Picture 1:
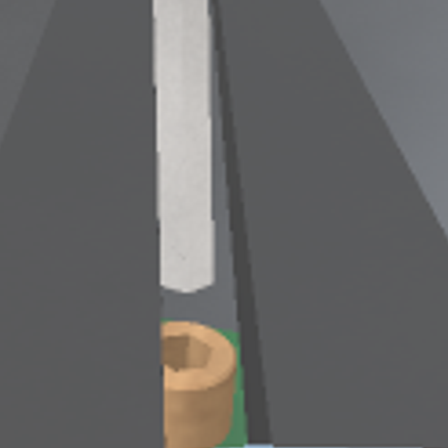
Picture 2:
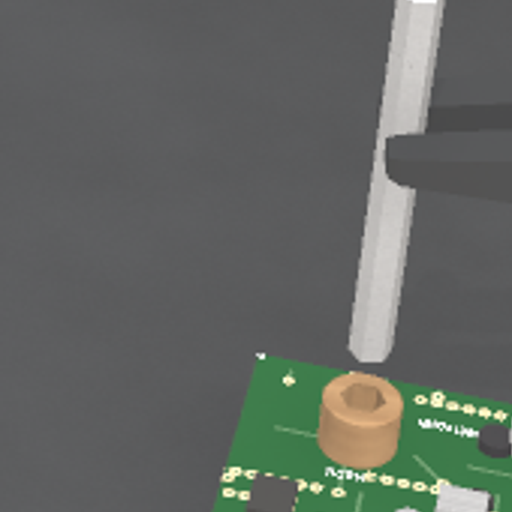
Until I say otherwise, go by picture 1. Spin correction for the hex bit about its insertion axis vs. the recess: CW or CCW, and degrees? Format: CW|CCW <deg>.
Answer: CW 14

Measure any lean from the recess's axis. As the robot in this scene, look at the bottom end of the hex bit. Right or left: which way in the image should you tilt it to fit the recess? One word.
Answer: left

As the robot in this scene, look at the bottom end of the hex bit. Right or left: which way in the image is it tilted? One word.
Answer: right
